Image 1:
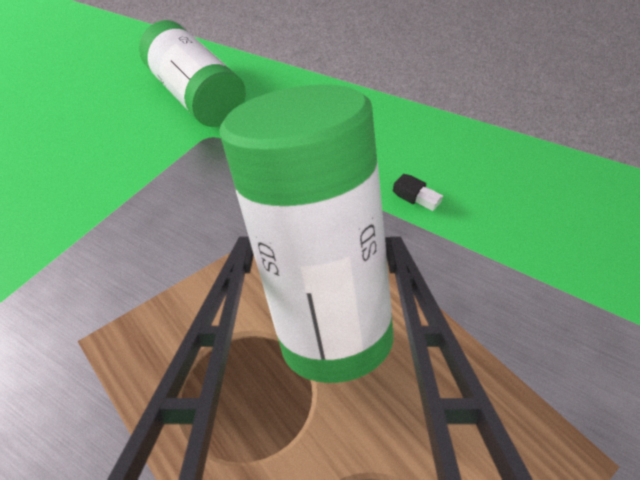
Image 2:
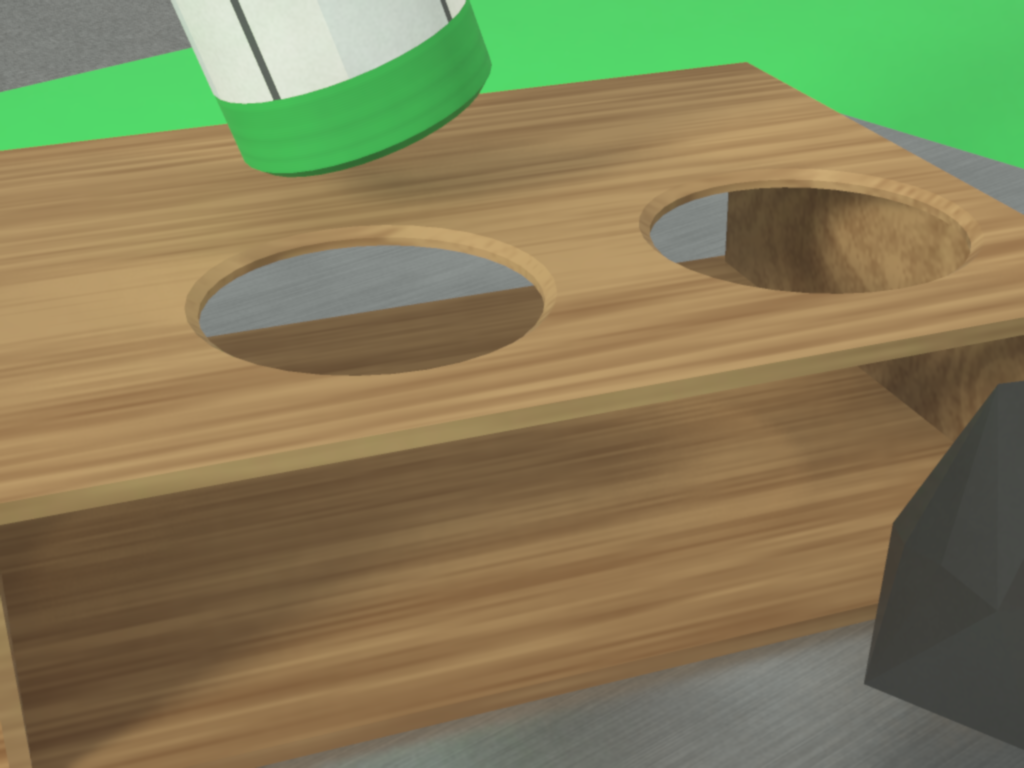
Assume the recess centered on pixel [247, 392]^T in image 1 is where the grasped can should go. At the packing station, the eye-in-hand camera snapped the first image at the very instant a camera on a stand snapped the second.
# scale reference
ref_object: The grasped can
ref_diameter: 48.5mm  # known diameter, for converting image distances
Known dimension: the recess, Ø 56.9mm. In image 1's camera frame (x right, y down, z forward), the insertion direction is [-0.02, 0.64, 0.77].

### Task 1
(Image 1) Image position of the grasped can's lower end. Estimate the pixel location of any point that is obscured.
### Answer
(337, 340)
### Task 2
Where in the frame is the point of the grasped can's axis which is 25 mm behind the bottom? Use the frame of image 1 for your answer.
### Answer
(329, 297)
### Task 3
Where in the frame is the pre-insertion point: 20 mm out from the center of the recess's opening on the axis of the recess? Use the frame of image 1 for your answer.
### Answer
(242, 372)
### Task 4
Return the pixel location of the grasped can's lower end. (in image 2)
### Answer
(369, 116)
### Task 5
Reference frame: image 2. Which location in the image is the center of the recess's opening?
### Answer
(372, 292)
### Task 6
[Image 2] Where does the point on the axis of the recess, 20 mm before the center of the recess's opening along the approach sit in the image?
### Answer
(365, 177)
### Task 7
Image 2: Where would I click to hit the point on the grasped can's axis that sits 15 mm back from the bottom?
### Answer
(339, 41)
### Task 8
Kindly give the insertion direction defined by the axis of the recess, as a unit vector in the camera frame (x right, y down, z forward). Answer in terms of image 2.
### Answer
[0.01, 0.89, 0.45]
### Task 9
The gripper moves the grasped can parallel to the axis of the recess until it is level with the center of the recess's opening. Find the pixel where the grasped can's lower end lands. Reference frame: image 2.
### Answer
(374, 202)
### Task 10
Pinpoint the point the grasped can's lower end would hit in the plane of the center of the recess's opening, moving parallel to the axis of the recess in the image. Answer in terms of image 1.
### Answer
(335, 358)
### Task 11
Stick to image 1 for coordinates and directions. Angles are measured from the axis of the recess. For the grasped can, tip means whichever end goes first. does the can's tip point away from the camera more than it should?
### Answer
no
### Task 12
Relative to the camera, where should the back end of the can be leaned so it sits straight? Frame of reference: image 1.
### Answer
Toward the camera
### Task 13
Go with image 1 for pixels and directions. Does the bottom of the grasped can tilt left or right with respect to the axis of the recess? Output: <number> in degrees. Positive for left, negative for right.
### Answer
-8
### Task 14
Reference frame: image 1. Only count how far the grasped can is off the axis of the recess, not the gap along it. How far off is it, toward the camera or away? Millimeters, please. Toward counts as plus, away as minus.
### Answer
-13.2 mm
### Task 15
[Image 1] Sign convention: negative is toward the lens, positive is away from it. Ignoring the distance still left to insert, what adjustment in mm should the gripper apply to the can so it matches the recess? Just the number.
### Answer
-13.2
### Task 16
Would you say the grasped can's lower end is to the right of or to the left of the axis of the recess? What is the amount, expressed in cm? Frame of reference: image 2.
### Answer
0.13 cm right
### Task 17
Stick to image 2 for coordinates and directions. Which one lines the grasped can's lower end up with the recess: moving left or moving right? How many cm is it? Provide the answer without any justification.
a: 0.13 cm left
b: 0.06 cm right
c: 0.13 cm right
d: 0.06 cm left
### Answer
a
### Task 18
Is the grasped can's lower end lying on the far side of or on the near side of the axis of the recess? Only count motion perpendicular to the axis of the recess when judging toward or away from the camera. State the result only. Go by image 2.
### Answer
far side
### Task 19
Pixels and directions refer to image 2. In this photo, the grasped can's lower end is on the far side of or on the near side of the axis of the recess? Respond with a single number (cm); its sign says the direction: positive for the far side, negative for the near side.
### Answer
4.23
